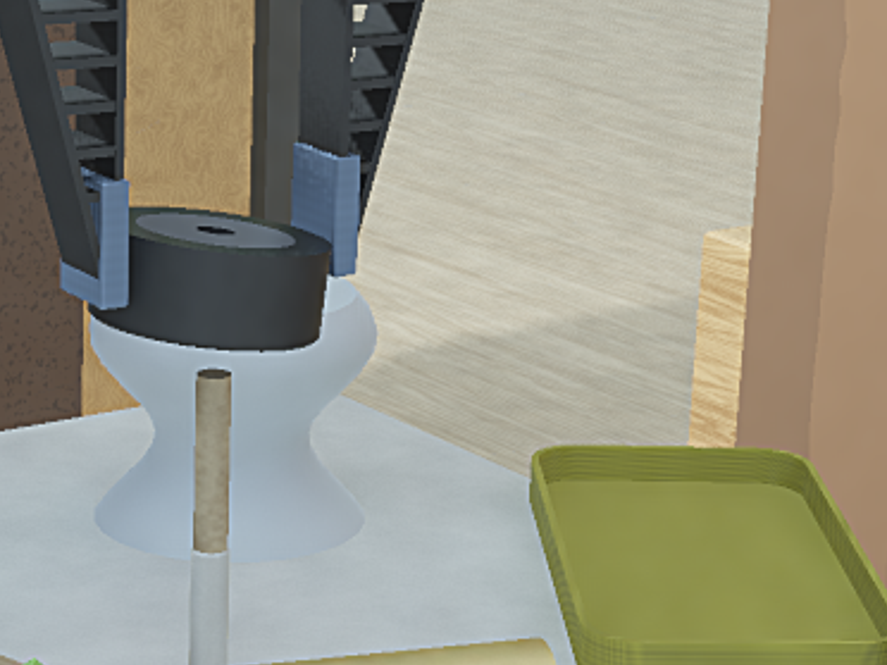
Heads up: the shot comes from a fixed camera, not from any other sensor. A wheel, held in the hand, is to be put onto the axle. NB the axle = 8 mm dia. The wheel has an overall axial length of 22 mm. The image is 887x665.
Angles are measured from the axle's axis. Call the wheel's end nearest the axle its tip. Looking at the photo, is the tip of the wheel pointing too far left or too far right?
It's pointing too far left.
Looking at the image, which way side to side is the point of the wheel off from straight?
Left
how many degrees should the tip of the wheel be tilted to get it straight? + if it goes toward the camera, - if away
-4°
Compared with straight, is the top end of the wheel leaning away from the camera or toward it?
Away
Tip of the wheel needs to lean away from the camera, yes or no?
Yes
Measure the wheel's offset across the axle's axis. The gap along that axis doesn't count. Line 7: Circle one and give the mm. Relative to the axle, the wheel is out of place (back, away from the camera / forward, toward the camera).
Back, away from the camera, 3.7 mm
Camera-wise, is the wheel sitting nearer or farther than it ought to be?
farther
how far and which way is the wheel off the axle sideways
2.4 mm left
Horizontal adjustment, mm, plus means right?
2.4 mm
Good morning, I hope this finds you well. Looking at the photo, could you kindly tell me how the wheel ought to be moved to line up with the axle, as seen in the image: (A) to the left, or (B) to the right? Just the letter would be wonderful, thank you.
B
